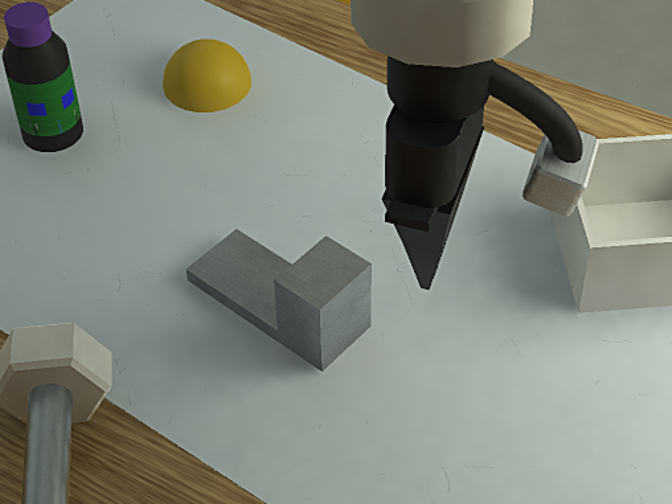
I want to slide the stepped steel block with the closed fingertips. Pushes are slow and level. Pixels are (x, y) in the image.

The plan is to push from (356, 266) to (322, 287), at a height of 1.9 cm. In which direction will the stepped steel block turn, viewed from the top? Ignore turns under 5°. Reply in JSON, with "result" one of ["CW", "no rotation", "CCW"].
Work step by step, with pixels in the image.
In the image, it goes mostly left.
The center of mass is at (303, 297).
The push's line passes through the center of mass.
Pushing left, through the center of mass, slides it with almost no turn.
Answer: {"result": "no rotation"}
